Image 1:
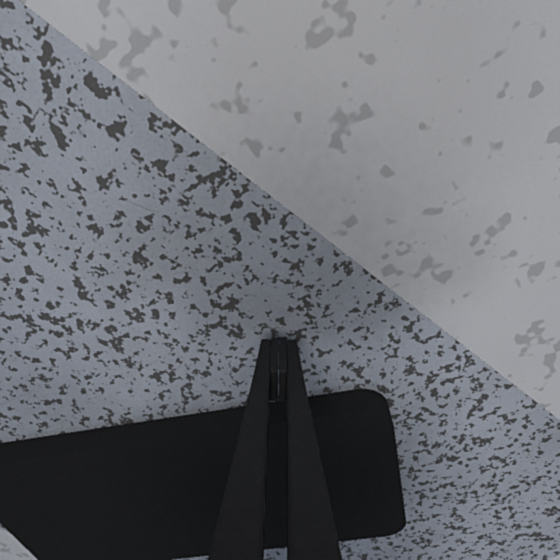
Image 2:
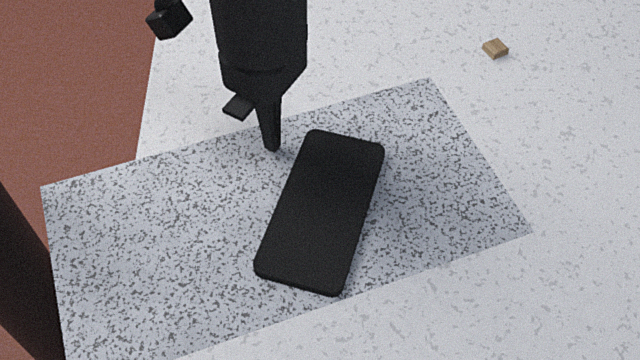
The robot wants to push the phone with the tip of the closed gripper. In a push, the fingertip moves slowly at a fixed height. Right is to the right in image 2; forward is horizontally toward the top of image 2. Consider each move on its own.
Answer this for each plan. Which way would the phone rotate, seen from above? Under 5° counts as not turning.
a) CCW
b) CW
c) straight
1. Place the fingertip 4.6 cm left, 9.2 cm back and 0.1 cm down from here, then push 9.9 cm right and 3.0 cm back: a
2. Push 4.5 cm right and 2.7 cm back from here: b
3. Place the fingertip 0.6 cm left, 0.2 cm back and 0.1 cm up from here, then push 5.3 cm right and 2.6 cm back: b
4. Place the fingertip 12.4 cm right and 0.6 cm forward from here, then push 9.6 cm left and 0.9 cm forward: a
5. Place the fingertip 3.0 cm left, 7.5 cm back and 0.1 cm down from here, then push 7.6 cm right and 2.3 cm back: a
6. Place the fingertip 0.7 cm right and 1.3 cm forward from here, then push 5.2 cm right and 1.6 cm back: b
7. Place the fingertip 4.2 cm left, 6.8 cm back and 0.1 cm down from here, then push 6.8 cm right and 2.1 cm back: a
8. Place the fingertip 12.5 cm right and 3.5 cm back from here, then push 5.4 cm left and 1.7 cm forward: a
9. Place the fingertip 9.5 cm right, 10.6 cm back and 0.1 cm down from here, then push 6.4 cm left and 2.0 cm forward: b
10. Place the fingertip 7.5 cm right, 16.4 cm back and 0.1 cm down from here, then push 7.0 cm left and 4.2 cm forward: b
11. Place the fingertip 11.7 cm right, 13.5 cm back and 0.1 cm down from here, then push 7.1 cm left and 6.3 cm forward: b
